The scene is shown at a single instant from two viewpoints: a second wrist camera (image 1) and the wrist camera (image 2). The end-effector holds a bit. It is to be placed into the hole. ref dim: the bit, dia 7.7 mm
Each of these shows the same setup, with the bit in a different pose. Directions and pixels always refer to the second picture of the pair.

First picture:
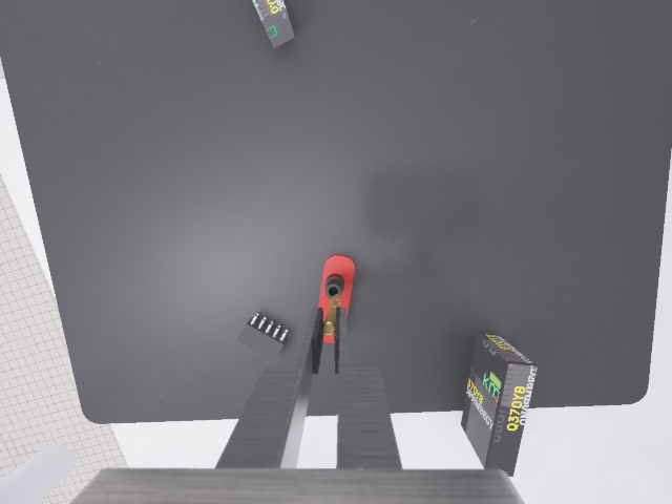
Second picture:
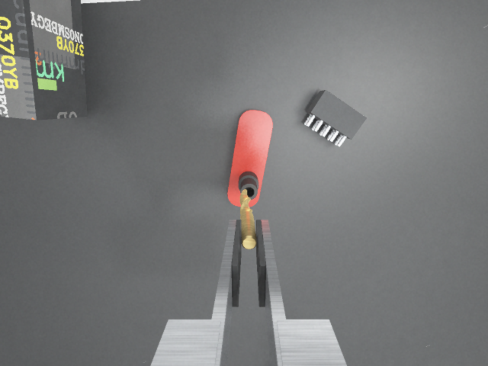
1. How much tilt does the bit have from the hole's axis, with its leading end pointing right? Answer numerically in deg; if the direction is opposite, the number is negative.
-2
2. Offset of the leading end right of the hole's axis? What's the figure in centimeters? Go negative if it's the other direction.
-0.3
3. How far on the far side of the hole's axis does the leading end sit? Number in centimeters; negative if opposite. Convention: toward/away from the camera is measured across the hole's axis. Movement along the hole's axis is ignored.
-0.3
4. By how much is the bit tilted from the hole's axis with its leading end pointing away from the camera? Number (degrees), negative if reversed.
-2
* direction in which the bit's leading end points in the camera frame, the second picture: [-0.05, -0.32, 0.95]

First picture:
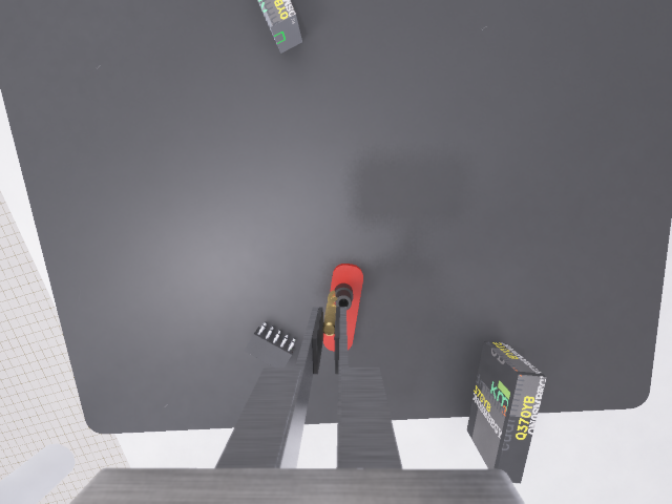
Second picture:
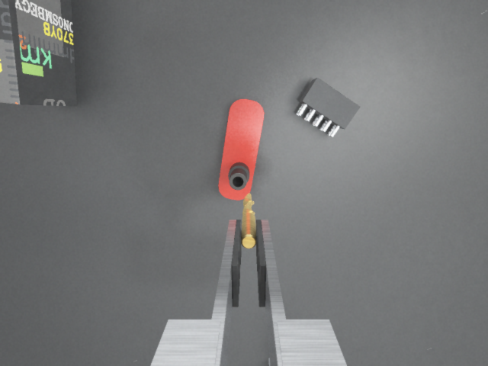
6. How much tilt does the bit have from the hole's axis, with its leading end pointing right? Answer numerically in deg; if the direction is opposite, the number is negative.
0
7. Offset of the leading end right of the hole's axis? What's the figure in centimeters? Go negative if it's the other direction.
+0.9
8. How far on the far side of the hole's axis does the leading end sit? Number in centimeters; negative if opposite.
+0.9
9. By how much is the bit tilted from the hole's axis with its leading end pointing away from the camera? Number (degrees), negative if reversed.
0
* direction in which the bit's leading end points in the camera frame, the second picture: [0.00, -0.27, 0.96]

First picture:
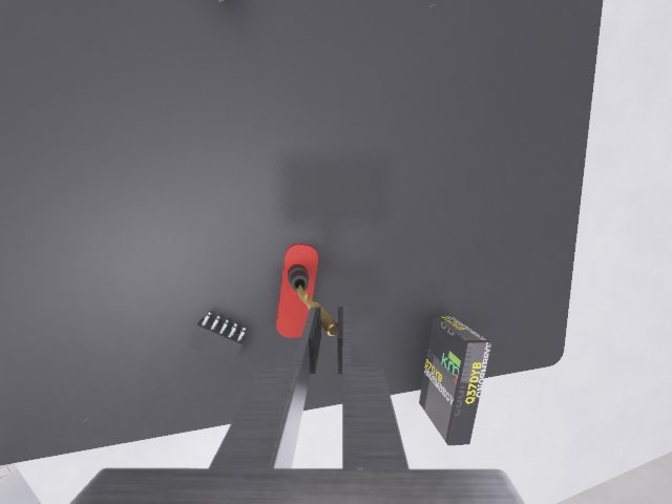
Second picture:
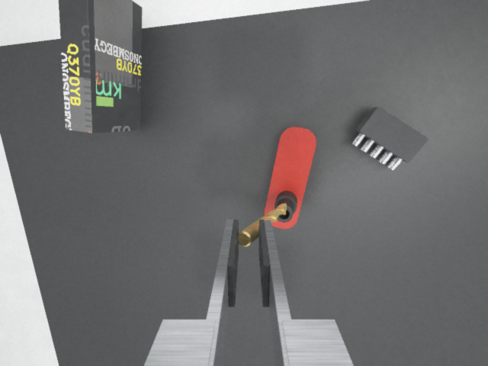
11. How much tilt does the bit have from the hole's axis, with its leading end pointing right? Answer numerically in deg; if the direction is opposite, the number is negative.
+14
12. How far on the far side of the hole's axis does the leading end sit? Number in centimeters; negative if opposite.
-0.4
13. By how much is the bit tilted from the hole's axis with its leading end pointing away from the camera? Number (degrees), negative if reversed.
+2
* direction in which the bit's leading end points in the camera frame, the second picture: [0.41, -0.14, 0.90]

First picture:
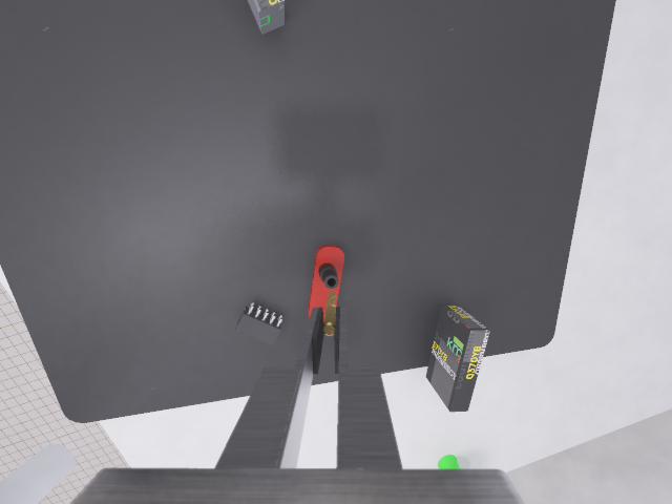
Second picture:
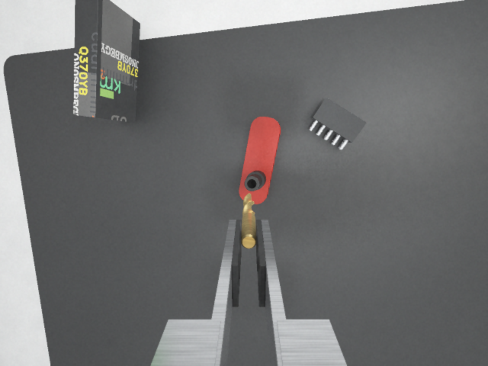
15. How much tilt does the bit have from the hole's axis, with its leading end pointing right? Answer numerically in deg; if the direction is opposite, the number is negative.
-11
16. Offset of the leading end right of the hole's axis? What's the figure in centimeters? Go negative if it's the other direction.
+0.5
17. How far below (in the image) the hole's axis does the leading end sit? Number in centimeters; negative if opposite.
+0.5
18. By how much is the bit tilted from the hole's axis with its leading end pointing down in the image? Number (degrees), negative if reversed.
-7
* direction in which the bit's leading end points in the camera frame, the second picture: [0.00, -0.27, 0.96]
